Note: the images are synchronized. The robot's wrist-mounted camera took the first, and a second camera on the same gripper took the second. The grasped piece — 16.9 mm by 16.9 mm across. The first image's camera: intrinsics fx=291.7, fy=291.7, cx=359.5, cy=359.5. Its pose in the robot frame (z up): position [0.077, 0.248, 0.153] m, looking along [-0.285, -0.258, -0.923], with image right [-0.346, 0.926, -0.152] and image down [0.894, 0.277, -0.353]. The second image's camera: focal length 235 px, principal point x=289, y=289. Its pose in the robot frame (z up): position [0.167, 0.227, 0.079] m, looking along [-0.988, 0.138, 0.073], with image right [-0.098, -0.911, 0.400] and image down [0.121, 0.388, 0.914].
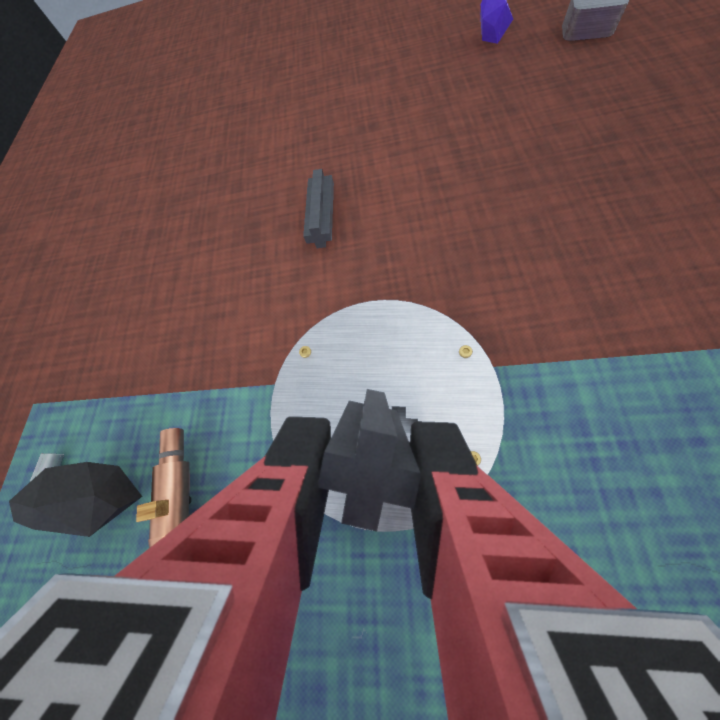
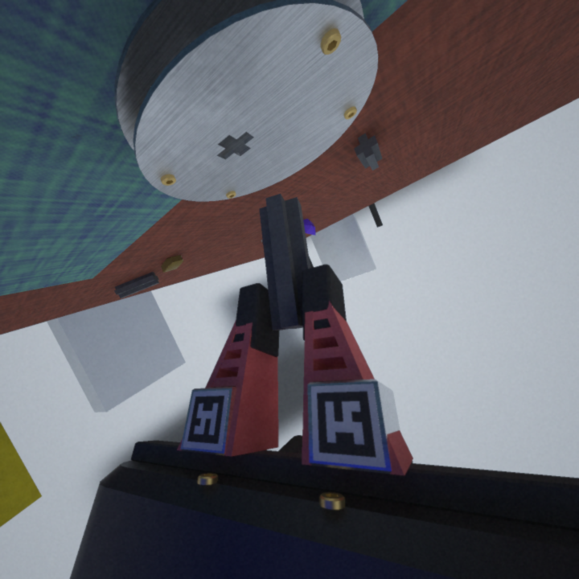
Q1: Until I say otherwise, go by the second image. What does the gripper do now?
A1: Swing the grasped piece's back end 14.5 deg right and 18.8 deg farther from the camera, pivoting on its tip. Roll it 10.3 deg counterclockwise, as seen from its back end. Shift the grasped piece 7 mm left and 4 mm farther from the camera. Then push it straight in.
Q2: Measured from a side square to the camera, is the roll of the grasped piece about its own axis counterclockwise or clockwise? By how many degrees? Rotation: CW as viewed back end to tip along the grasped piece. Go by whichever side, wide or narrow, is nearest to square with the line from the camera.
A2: Counterclockwise, 15.4 deg
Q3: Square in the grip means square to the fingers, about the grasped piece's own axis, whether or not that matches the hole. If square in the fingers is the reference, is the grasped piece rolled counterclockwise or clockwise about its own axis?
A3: Clockwise
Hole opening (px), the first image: x=398, y=425
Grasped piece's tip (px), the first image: x=370, y=414
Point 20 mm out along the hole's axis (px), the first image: x=396, y=417
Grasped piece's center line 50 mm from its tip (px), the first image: x=369, y=476
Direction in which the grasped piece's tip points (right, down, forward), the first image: [0.04, -0.03, 1.00]
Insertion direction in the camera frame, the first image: [0.15, 0.35, 0.92]
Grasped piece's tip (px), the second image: x=280, y=206
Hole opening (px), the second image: x=235, y=146
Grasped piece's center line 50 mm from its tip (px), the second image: x=295, y=323
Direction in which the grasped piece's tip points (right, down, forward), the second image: [-0.13, -0.97, 0.23]
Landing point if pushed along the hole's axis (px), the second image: x=248, y=133
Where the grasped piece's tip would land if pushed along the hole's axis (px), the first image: x=379, y=427
